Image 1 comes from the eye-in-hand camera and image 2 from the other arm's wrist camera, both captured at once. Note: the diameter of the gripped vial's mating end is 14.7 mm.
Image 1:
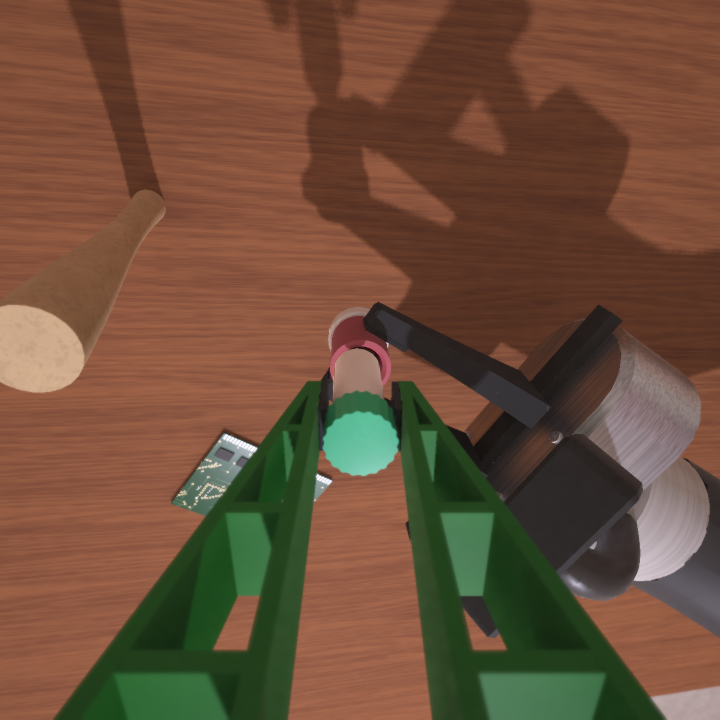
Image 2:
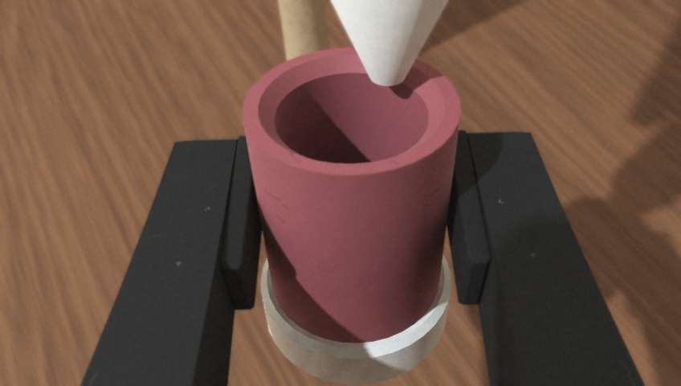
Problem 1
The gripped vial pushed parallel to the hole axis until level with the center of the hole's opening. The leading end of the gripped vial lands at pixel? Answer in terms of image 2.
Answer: (387, 77)
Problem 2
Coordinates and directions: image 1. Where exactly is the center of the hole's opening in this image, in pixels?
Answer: (360, 368)
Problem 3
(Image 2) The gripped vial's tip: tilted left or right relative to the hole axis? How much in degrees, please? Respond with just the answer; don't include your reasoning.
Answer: 0 deg
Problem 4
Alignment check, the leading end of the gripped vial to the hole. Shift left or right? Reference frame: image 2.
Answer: left
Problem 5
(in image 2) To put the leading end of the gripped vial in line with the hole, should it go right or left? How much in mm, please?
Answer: left, 3.7 mm
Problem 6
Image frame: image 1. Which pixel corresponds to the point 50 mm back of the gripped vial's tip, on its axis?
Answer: (360, 430)
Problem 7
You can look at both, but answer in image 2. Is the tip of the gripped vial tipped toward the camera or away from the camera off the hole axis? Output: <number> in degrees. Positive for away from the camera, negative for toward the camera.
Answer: 0
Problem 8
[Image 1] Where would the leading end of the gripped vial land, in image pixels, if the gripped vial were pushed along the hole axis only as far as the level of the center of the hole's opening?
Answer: (356, 353)
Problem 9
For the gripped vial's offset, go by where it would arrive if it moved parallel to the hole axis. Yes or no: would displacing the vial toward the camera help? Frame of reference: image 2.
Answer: Yes
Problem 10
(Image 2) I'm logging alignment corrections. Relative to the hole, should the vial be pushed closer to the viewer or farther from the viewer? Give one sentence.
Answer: It should be pushed closer to the viewer.
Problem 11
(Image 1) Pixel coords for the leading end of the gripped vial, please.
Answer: (356, 353)
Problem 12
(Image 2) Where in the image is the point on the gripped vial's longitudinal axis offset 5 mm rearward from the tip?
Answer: (388, 32)
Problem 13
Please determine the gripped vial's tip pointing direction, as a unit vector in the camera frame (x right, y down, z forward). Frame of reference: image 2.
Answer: [0.03, 0.72, 0.69]
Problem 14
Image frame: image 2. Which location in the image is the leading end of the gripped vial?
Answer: (387, 76)
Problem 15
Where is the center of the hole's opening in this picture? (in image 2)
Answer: (351, 103)
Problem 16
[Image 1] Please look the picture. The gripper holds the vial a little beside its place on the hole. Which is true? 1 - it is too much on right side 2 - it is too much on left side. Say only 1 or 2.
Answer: 2
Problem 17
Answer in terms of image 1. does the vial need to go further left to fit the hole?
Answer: no
